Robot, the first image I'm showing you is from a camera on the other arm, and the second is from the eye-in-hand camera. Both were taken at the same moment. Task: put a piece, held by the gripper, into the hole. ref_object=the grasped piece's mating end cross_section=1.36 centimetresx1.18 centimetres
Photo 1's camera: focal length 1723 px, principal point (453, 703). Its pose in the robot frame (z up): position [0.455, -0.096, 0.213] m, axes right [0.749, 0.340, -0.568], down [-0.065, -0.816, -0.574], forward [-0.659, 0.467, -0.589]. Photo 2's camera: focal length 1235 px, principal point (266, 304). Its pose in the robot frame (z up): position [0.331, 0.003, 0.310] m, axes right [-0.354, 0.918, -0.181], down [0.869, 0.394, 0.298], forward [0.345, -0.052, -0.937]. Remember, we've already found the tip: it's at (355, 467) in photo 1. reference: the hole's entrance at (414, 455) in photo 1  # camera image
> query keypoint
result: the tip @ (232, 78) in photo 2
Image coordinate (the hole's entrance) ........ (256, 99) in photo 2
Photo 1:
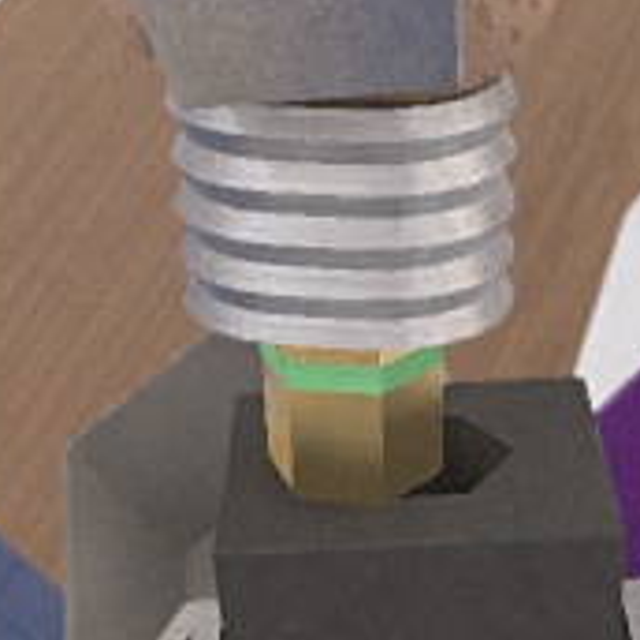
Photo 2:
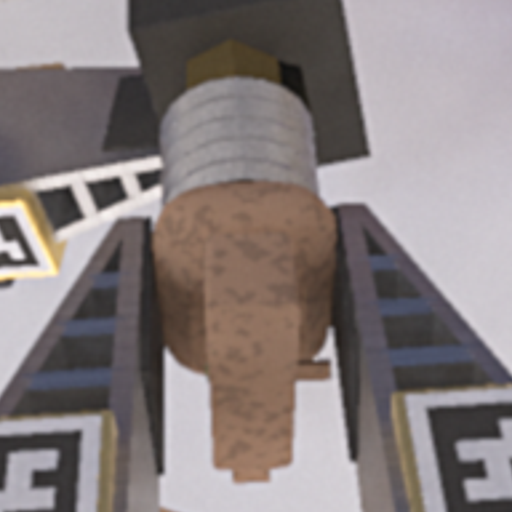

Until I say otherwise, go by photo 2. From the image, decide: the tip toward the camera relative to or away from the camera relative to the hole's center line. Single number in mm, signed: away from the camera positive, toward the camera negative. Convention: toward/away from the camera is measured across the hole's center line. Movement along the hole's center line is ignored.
-4
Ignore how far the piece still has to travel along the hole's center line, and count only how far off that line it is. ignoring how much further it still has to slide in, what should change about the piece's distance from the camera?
make it farther
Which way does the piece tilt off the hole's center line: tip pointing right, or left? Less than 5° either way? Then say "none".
none
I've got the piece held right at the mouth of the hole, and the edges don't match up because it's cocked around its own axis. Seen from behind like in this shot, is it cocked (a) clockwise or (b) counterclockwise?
a
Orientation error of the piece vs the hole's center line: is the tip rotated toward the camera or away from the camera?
toward
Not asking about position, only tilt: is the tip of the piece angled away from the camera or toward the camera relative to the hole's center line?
toward
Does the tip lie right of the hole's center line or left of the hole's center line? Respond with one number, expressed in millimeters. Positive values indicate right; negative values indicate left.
-3
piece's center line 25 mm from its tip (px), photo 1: (342, 139)
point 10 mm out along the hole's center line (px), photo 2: (261, 148)
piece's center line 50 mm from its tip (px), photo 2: (252, 388)
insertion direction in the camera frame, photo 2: [-0.07, -0.75, 0.66]
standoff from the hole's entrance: 0 mm
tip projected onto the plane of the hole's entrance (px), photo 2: (231, 76)
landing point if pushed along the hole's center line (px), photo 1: (356, 472)
